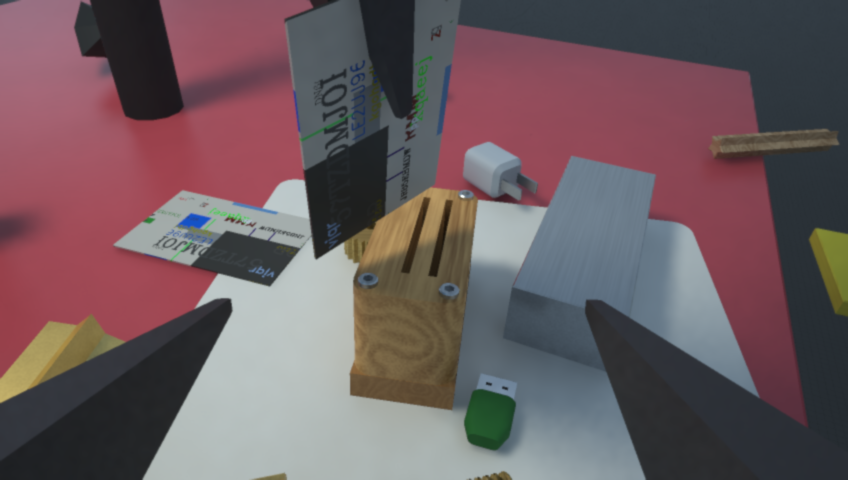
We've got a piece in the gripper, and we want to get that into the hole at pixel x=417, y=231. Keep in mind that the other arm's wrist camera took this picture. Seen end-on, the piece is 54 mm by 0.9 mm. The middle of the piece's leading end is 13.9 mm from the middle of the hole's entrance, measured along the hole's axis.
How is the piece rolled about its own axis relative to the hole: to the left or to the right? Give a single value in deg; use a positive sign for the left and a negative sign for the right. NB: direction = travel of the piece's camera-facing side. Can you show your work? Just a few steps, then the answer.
Across its leading end, its midline runs from x=318, y=257 to x=431, y=185
Matched to the hole, that would run from x=361, y=279 to x=392, y=168
So it's rolled about 38° to the left
Final answer: 38
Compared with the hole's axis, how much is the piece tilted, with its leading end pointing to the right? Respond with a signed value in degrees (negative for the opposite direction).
-1
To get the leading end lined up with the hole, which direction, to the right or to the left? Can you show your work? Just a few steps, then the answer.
Leading end at x=378, y=219, hole at x=417, y=231
Gap along the axis ≈ 13.9 mm
Pushed straight in, it lands at x=378, y=252
Its miss has a component of 38.5 px to the left
Scale that way ≈ 2.67 px/mm
Offset = 38.5 / 2.67 = 14.4 mm
Final answer: Right
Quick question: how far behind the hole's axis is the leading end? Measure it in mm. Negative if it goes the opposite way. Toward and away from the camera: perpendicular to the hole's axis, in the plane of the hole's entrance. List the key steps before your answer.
Leading end at x=378, y=219, hole at x=417, y=231
Gap along the axis ≈ 13.9 mm
Pushed straight in, it lands at x=378, y=252
Its miss has a component of 22.4 px toward the viewer
Scale that way ≈ 1.45 px/mm
Offset = 22.4 / 1.45 = 15.4 mm
Final answer: -15.4
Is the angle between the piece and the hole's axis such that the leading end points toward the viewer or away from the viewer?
Away
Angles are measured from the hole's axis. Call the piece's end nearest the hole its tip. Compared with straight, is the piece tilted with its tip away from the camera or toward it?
It's tilted with its tip away from the camera.
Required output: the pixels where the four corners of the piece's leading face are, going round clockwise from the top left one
x=317, y=256, x=430, y=185, x=432, y=186, x=319, y=258
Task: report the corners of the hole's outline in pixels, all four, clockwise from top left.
x=423, y=196, x=430, y=197, x=409, y=273, x=400, y=272
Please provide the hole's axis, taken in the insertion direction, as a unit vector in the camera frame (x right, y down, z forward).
[-0.05, 0.84, 0.55]
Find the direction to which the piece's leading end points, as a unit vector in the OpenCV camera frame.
[-0.08, 0.60, 0.79]
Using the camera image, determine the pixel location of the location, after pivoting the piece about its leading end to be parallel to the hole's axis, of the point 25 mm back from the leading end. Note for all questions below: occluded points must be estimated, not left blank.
x=379, y=153
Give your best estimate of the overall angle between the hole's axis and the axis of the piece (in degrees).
20
